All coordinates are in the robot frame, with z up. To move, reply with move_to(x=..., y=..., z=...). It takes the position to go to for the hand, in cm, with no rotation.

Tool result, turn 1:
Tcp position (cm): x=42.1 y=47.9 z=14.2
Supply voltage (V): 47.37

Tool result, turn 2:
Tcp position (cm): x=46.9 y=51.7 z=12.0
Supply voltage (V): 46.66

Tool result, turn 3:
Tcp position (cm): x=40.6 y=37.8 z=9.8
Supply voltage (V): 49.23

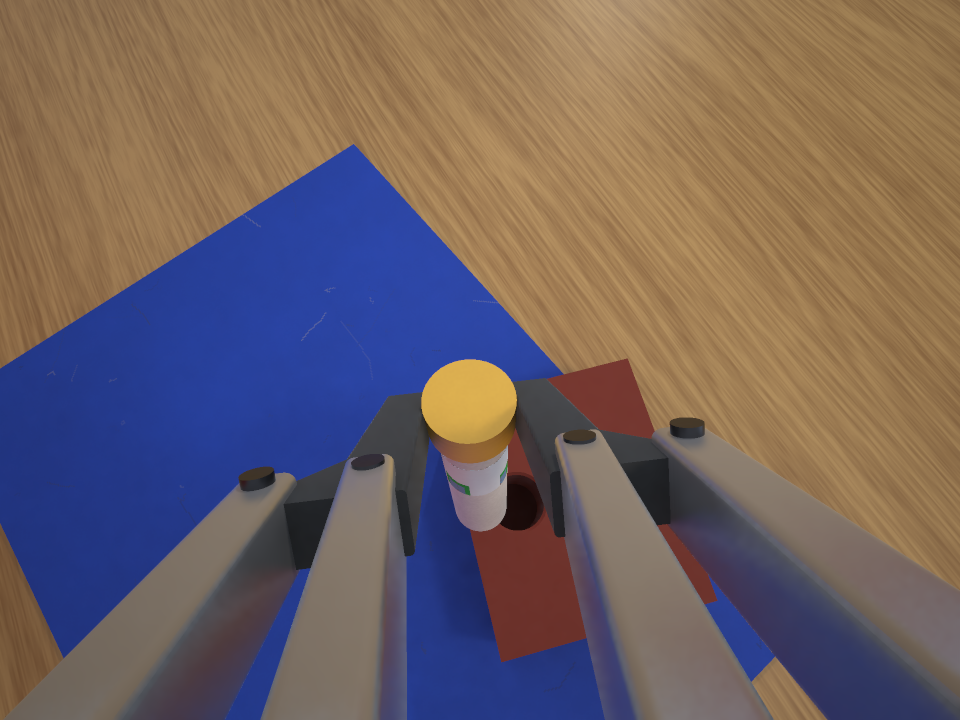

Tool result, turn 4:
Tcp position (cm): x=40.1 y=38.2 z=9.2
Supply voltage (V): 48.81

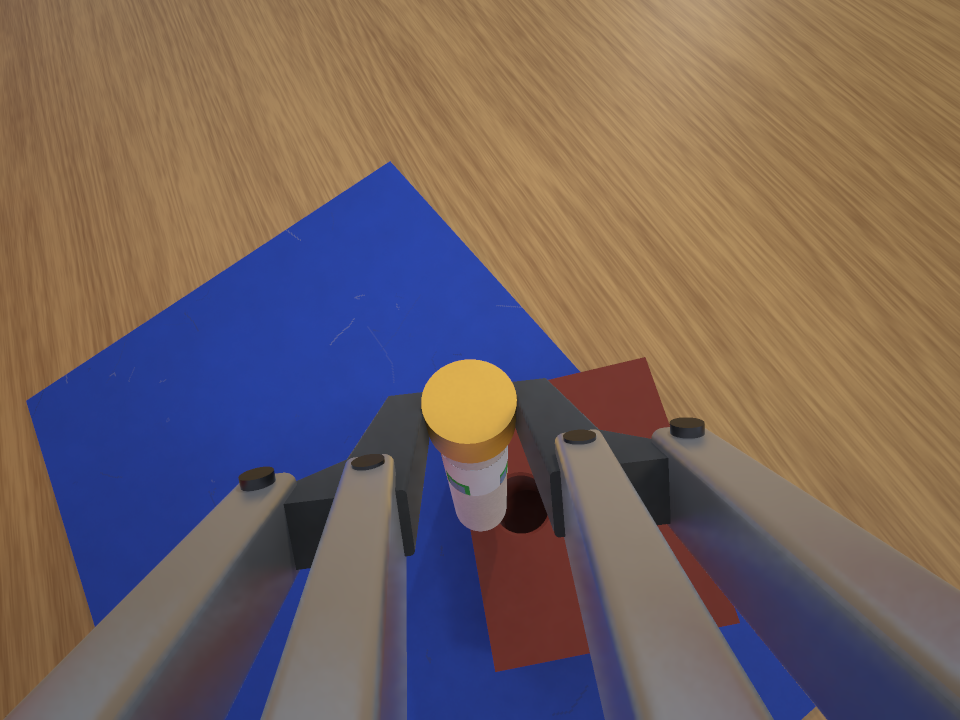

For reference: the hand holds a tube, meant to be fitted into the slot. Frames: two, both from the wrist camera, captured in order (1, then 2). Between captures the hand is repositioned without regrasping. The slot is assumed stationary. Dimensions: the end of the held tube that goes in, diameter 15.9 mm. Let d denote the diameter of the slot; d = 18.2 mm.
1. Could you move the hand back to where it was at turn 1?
move_to(x=42.1, y=47.9, z=14.2)
